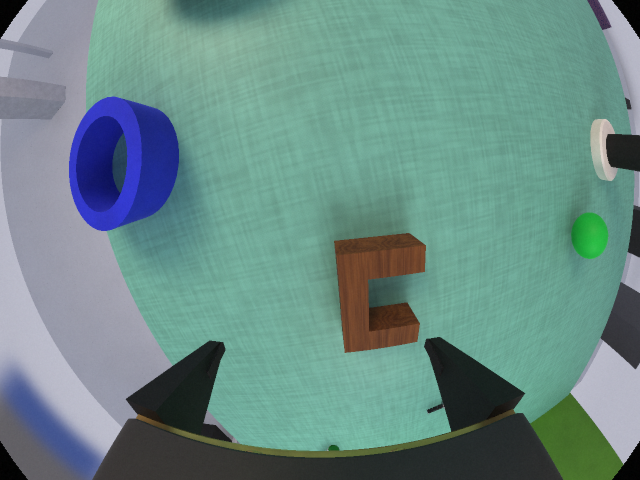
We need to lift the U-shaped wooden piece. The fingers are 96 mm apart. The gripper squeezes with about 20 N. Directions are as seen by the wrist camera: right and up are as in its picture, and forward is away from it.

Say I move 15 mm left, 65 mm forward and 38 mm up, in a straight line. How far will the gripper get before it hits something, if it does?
About 65 mm

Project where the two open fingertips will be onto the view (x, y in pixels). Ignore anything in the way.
(237, 257) and (370, 255)

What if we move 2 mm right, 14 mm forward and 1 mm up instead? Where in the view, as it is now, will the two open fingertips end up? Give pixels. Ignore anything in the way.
(237, 334) and (417, 330)

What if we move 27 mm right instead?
(279, 350) and (469, 335)

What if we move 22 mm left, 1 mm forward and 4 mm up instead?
(186, 331) and (381, 338)

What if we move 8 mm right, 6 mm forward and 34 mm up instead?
(240, 275) and (440, 270)

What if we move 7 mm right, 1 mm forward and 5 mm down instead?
(239, 354) and (434, 348)

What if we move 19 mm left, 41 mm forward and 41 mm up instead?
(218, 256) and (372, 254)
